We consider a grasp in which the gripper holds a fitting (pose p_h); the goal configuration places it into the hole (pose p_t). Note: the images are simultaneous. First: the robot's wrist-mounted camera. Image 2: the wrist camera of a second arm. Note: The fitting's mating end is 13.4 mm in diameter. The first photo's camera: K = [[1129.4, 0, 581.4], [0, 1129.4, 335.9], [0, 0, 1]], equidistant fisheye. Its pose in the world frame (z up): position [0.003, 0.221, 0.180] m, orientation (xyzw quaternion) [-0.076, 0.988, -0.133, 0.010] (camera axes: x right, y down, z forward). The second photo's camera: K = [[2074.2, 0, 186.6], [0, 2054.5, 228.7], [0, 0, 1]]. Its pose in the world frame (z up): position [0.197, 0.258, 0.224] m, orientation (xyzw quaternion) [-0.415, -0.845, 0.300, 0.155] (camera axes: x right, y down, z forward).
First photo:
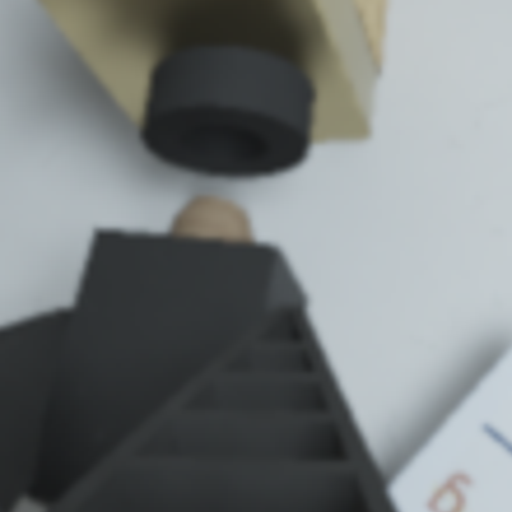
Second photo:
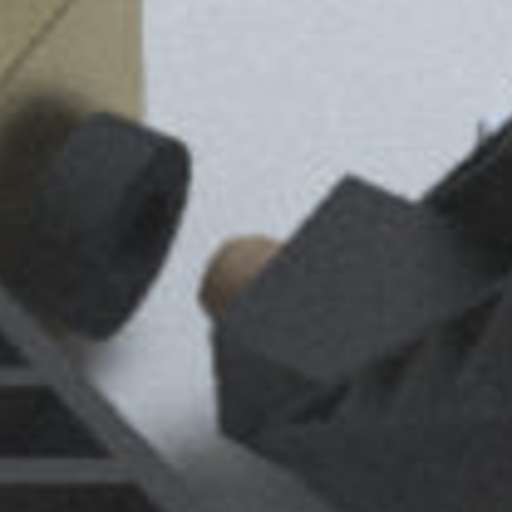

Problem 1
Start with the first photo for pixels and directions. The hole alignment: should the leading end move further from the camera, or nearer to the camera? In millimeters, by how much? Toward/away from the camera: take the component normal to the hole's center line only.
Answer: 0.3 mm further
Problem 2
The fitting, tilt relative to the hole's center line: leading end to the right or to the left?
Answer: right
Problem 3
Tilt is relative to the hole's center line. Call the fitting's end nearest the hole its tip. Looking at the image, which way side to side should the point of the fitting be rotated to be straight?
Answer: Left
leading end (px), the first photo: (218, 210)
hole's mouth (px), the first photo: (225, 144)
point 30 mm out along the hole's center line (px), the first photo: (205, 327)
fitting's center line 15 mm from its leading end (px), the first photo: (195, 299)
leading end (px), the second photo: (220, 273)
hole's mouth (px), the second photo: (139, 241)
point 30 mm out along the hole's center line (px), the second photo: (356, 334)
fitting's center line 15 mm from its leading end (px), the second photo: (323, 322)
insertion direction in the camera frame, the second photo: [-0.88, -0.38, 0.30]
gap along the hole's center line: 11.3 mm
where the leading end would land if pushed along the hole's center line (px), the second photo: (140, 239)
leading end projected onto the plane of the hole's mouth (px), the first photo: (226, 144)
